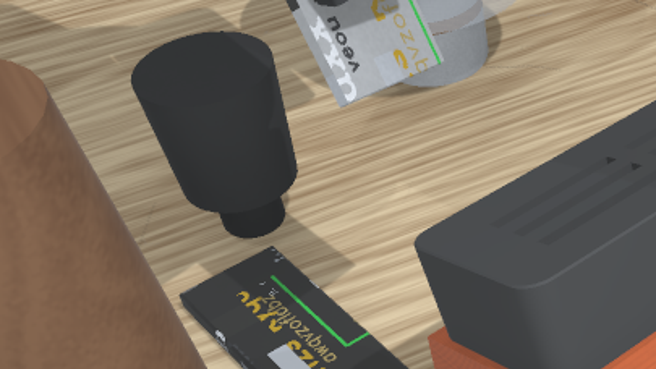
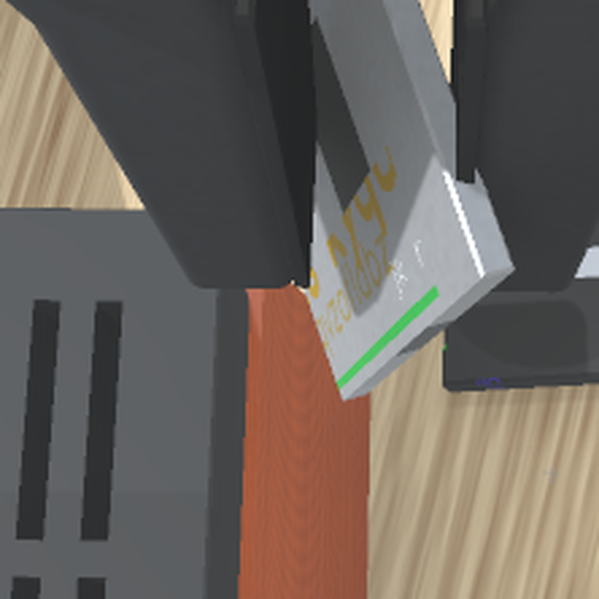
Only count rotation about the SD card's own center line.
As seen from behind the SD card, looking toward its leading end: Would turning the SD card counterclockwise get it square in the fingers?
No
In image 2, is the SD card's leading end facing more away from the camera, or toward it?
Away
